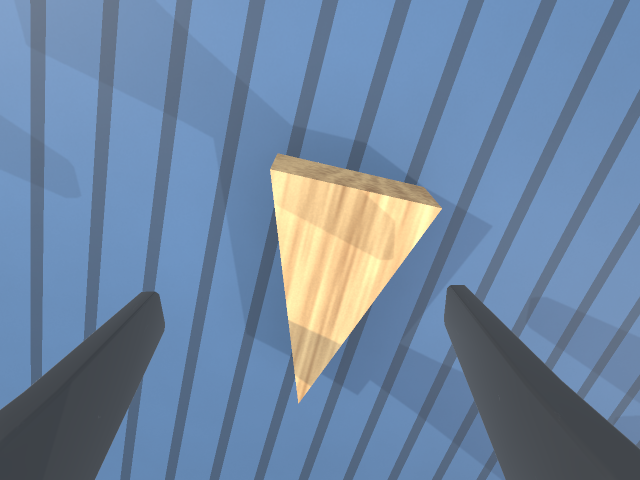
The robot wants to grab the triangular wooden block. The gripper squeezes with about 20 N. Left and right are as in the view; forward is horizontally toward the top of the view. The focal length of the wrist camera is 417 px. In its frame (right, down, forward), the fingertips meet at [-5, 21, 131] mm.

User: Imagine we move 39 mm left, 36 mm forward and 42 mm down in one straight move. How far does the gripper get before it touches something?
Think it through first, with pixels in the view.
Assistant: Path of the gripper's tip: [303, 306] to [202, 163]
Height above the table: 45 mm to 4 mm
After 31 mm, a finger hits the triangular wooden block at [382, 246].
Answer: About 31 mm

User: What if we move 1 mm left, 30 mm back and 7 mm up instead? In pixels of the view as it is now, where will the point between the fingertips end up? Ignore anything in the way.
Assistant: [301, 395]

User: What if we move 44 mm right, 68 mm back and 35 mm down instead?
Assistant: [404, 393]
